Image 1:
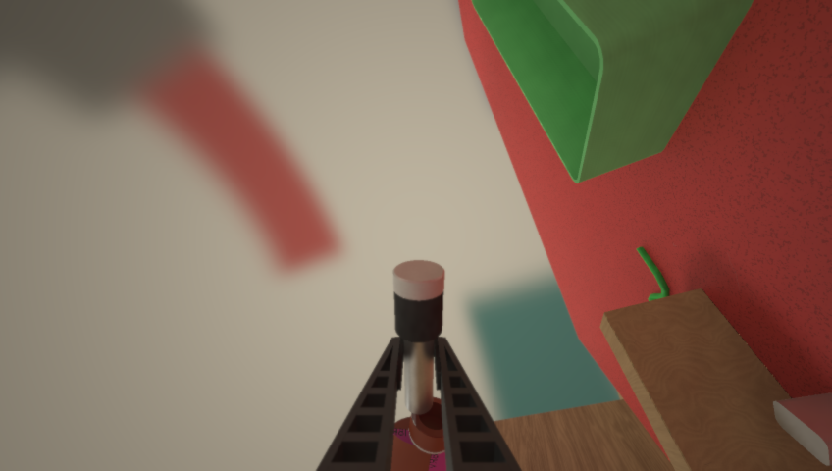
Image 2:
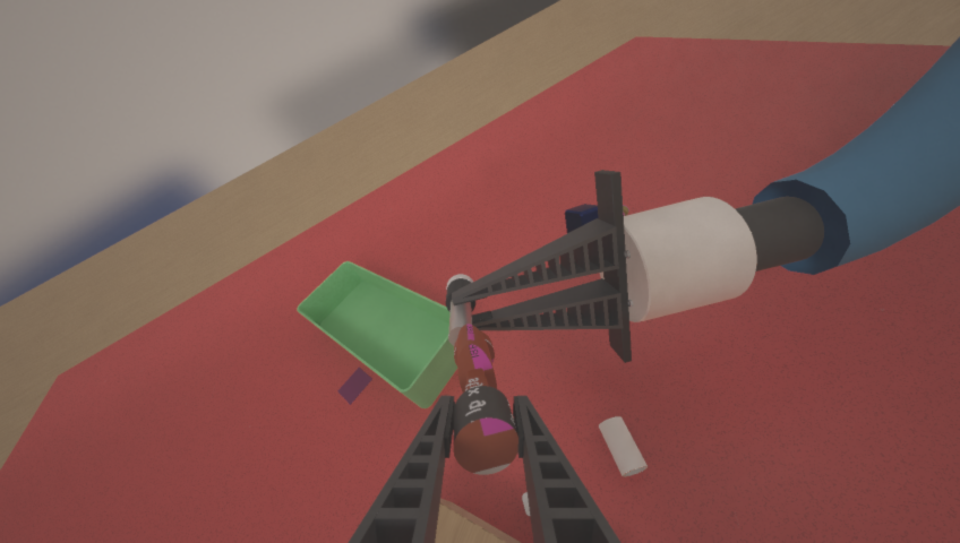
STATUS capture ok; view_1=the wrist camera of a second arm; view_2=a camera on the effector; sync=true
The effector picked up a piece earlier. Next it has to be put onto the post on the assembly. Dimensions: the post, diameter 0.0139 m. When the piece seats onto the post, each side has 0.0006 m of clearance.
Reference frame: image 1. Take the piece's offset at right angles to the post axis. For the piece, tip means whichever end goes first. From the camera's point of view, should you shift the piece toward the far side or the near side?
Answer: The far side
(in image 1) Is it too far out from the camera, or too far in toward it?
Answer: Too far in toward the camera, 5.3 mm.
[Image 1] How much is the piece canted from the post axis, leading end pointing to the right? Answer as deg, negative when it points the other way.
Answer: +7
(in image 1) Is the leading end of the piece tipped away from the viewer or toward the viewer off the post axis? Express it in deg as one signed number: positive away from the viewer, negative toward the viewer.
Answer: +4
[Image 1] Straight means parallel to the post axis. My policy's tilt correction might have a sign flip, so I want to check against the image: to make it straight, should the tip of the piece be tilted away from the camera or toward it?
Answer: The tip should be tilted toward the camera.
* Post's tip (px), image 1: [418, 401]
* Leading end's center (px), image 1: [434, 415]
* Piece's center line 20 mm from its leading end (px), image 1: [428, 446]
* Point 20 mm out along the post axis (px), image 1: [418, 430]
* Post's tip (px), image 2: [460, 337]
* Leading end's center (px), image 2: [473, 347]
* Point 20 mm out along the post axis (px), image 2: [460, 358]
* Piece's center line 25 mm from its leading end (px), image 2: [476, 370]
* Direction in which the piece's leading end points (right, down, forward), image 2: [-0.09, -0.23, 0.97]
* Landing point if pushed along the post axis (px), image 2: [473, 345]
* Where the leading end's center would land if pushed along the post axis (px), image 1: [434, 411]
